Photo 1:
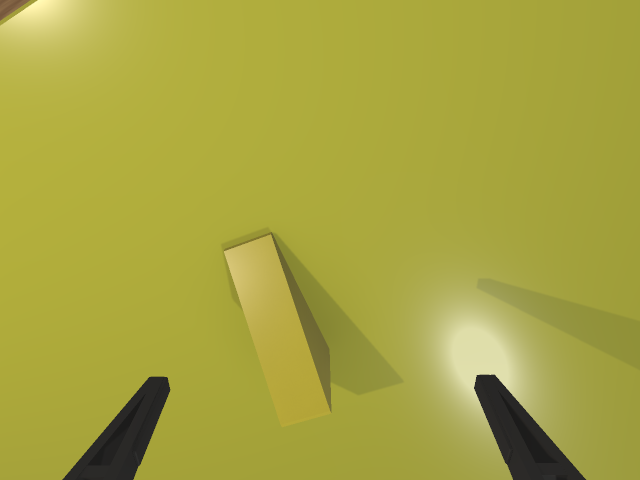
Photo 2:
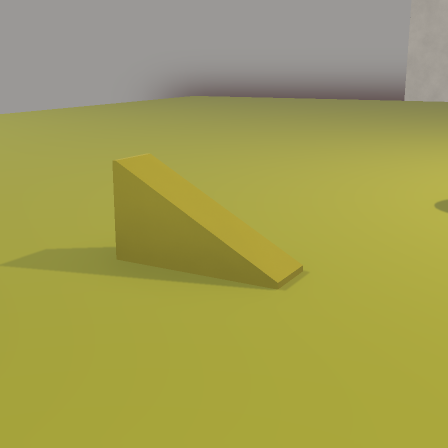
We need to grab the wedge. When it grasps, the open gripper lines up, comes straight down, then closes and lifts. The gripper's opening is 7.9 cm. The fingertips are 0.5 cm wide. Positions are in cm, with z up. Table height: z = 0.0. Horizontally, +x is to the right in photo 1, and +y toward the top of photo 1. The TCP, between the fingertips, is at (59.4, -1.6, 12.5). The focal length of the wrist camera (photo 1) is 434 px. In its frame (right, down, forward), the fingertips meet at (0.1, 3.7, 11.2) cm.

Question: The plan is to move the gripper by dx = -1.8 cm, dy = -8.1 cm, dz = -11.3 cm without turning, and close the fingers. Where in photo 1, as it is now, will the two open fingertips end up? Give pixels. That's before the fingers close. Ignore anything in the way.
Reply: (220, 340) and (357, 339)

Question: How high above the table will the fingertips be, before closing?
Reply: 1.2 cm

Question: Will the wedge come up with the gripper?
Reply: Yes
